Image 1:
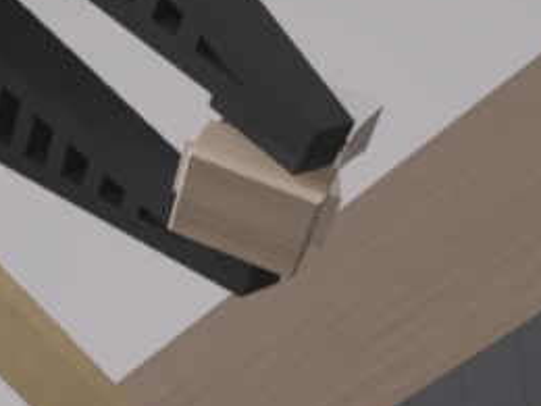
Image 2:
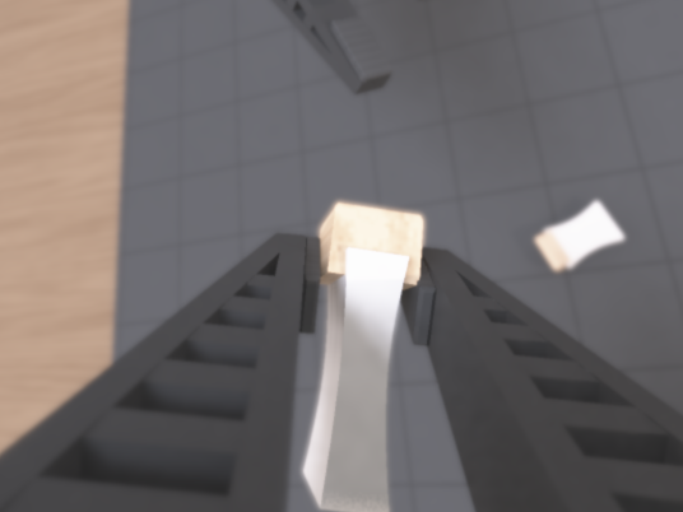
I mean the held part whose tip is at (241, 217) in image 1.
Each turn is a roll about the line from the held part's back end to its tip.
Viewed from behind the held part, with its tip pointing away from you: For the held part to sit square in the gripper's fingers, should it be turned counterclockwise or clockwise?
Counterclockwise
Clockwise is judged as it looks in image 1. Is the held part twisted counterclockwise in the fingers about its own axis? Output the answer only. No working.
Yes
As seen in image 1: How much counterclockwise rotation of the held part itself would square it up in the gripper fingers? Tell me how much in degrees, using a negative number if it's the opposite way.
-4
